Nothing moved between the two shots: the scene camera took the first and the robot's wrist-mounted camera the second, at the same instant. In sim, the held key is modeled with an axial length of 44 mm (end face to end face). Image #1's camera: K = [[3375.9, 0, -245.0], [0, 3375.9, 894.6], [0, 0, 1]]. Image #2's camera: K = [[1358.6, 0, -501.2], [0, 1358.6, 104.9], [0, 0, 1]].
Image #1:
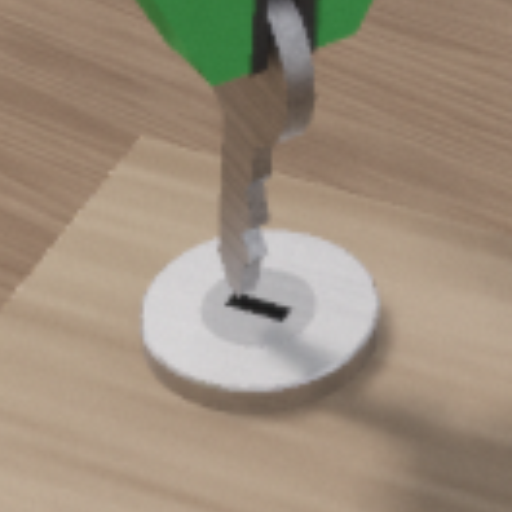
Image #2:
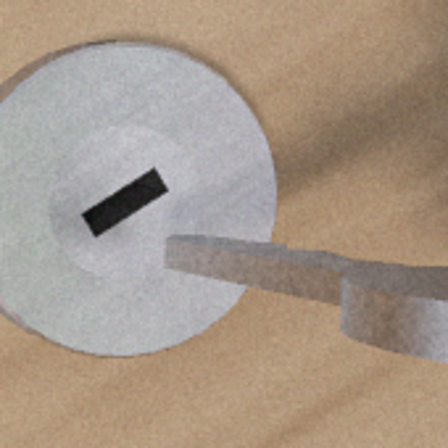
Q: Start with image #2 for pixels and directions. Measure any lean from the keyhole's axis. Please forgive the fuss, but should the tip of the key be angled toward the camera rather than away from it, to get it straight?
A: No

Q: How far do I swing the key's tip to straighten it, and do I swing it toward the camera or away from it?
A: 3°, away from the camera

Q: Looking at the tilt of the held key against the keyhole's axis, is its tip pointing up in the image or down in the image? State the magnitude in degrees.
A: down, 4°

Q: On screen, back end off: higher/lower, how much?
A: Higher, 4°

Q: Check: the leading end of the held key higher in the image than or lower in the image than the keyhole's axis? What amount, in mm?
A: lower, 2 mm

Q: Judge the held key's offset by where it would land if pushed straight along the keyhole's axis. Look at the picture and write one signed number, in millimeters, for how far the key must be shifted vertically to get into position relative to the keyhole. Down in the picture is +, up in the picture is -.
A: -2 mm

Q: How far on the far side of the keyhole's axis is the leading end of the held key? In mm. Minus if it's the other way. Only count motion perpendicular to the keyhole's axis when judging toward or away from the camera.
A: 3

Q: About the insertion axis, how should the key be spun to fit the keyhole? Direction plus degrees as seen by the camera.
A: CCW 33°

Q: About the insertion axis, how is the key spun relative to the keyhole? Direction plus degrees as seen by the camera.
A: CW 33°

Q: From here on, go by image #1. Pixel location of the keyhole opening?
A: [258, 307]

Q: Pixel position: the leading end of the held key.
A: [242, 287]

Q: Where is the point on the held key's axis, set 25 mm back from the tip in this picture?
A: [249, 115]

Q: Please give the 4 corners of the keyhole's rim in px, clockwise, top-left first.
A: [234, 291], [293, 308], [282, 322], [224, 305]

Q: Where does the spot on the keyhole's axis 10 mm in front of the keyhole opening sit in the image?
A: [254, 240]

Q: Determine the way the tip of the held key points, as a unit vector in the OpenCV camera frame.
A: [0.08, 0.59, 0.80]

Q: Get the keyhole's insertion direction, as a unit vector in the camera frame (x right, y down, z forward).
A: [0.16, 0.62, 0.77]

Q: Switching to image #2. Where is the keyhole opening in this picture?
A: [124, 202]

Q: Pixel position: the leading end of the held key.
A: [184, 248]

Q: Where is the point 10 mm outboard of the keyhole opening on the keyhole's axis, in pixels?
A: [188, 219]

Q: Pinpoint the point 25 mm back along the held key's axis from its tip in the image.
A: [427, 294]

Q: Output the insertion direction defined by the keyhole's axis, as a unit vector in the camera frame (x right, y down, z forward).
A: [-0.04, -0.06, 1.00]

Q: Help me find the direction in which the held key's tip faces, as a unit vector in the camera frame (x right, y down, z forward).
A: [-0.11, -0.01, 0.99]

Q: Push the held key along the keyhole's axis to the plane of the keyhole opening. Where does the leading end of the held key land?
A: [146, 236]

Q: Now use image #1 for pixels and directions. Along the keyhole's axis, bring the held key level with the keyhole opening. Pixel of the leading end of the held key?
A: [244, 326]

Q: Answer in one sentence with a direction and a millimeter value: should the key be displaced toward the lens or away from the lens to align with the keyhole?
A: It should be displaced 3 mm away from the lens.

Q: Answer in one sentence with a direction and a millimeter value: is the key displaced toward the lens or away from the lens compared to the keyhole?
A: It is displaced 3 mm toward the lens.
